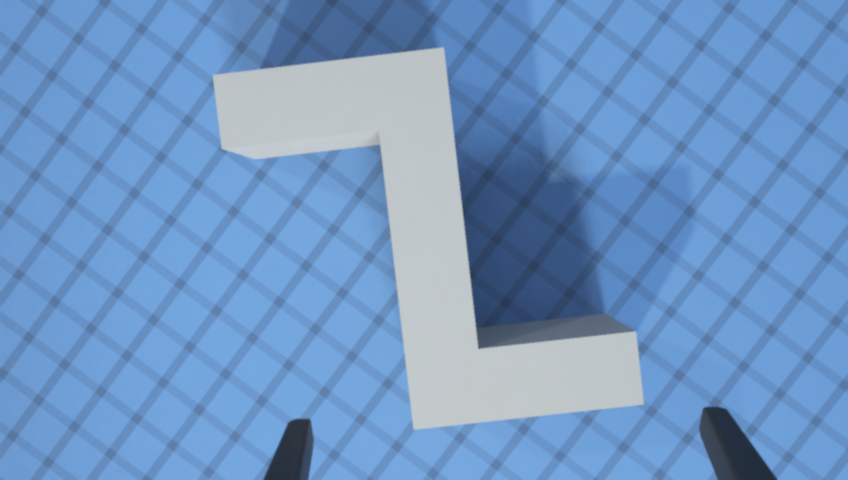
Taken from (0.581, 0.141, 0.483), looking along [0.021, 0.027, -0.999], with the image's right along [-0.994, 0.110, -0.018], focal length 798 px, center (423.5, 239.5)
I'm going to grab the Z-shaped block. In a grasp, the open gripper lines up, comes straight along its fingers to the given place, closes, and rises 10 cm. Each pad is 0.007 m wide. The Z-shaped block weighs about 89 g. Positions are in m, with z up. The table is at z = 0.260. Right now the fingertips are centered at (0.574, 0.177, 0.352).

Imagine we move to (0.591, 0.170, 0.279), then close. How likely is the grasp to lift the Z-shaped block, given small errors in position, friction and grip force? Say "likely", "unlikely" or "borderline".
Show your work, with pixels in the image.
Open fingertips: (287, 335) and (535, 328)
Their height above the table: 0.019 m
Way in: a finger hits the Z-shaped block at (547, 387).
Answer: unlikely
